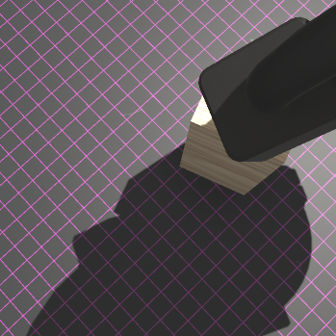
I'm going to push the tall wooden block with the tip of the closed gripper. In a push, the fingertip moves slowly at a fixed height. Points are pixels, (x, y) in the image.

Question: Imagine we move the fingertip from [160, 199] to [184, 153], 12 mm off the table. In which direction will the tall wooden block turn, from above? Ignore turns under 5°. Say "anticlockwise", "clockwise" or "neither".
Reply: clockwise
